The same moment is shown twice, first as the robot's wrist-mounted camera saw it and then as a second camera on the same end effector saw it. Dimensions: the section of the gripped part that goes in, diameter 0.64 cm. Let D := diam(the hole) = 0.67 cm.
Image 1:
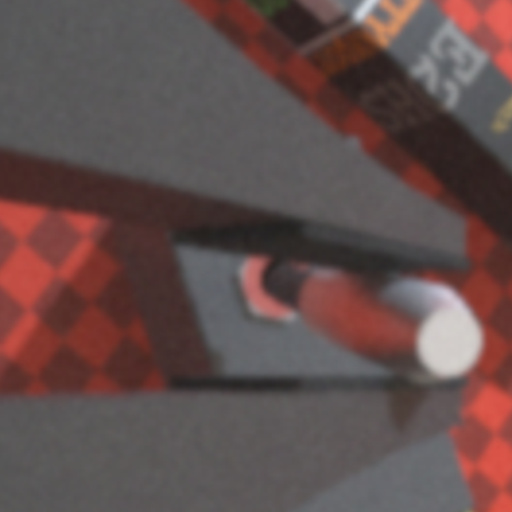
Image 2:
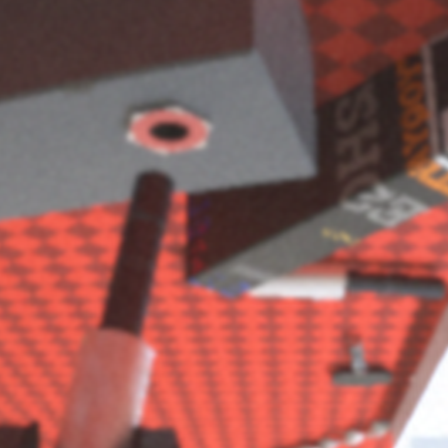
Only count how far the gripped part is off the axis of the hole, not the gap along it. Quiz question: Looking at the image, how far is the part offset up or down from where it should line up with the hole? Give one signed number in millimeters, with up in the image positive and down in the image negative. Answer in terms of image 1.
-1.0 mm
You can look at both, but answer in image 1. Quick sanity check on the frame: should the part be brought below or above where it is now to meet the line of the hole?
Above
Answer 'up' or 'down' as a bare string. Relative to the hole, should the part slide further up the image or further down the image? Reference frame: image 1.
up
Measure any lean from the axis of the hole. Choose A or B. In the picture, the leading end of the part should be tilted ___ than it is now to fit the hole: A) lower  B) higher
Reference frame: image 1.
A
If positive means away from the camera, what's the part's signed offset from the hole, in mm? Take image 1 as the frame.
-3.2 mm
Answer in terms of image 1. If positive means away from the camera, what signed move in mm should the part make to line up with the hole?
+3.2 mm
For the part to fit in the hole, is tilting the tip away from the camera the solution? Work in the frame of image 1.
No
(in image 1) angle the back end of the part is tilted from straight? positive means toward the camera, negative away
+10°
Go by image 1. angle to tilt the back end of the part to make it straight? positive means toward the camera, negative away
-10°
